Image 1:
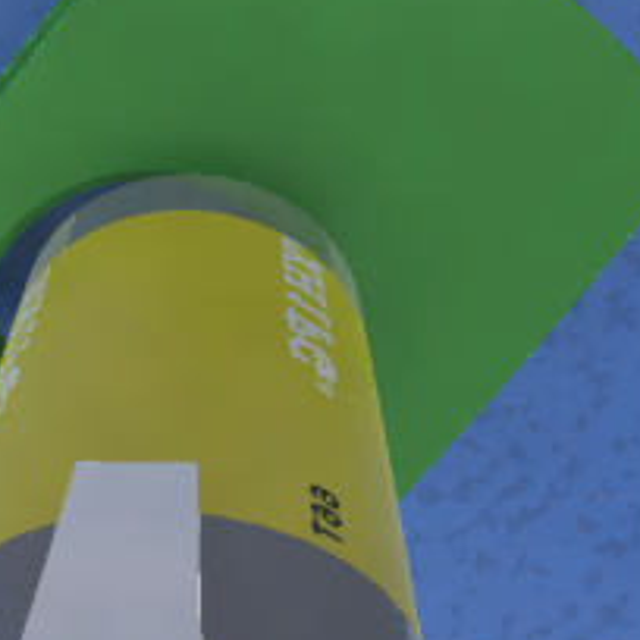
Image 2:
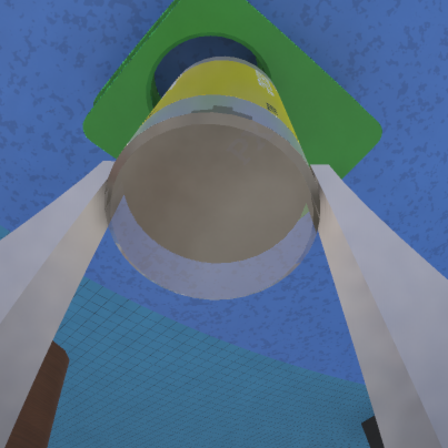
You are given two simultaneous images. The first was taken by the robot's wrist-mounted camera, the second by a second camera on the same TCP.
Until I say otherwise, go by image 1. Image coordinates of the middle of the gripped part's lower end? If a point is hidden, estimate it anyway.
[191, 323]

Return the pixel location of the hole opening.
[147, 346]

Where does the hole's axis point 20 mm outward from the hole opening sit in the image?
[157, 402]

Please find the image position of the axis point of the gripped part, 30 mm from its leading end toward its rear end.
[184, 439]

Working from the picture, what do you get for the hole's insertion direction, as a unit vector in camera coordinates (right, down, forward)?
[-0.15, -0.25, 0.96]

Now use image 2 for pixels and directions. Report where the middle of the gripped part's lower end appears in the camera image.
[223, 112]

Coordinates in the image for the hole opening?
[210, 95]

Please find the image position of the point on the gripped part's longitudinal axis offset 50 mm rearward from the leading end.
[218, 153]

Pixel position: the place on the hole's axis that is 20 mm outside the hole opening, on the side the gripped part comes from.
[213, 112]

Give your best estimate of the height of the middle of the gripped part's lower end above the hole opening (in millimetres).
5.3 mm

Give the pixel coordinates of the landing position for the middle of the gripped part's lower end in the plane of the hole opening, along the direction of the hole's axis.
[222, 108]

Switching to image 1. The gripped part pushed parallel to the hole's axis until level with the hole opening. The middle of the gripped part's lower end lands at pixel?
[188, 310]

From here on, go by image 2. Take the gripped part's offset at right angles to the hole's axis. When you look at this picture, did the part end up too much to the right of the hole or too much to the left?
right

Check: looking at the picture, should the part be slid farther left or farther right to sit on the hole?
Farther left

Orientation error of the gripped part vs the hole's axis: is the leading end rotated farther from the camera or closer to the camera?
farther

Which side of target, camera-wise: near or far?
Far.
